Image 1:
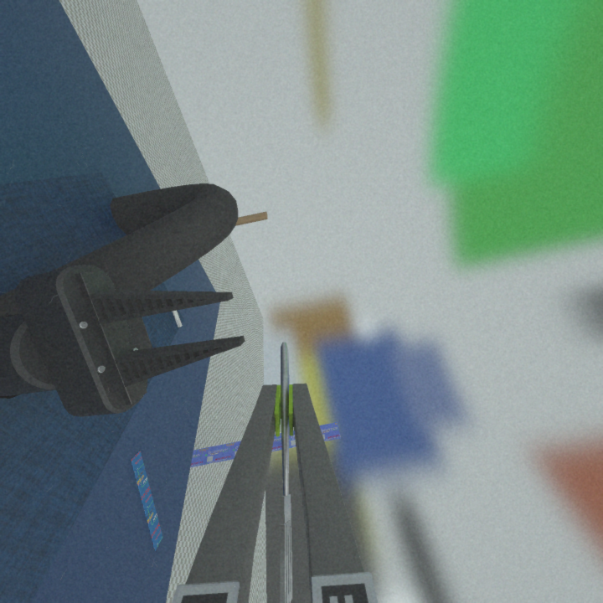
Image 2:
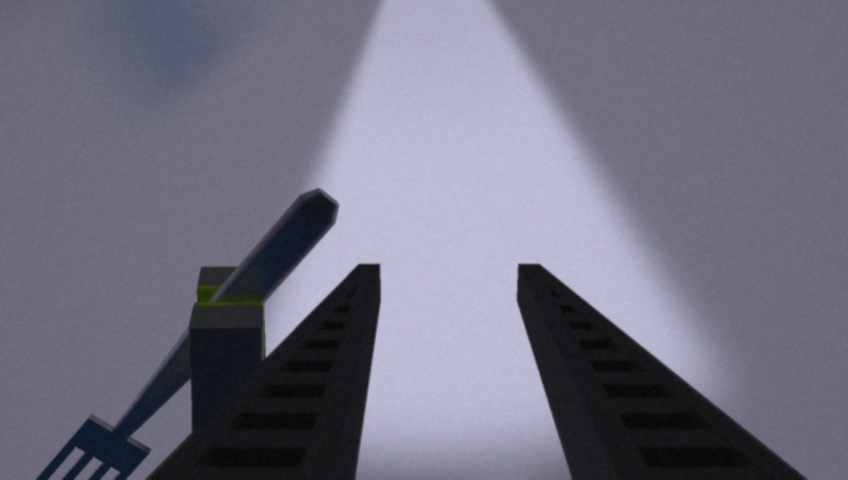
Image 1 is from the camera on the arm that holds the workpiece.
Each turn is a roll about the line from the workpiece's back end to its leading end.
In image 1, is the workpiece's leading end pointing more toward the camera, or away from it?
away
